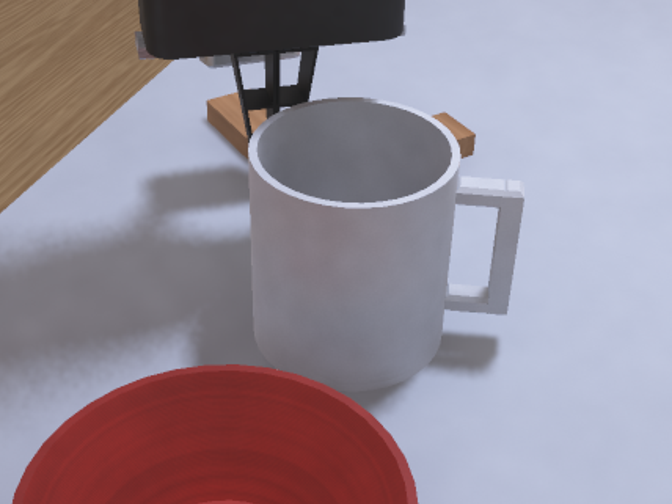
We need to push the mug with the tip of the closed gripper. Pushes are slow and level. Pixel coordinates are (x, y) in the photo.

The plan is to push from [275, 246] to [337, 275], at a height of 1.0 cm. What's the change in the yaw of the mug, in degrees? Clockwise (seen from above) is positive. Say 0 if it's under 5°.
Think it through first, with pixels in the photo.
In the photo, it goes mostly right.
The center of mass is at [363, 257]. Projected to the push's height, it's at [361, 310].
The push's line passes above the center of mass.
Pushing right, above the center of mass, turns it clockwise.
Answer: 18
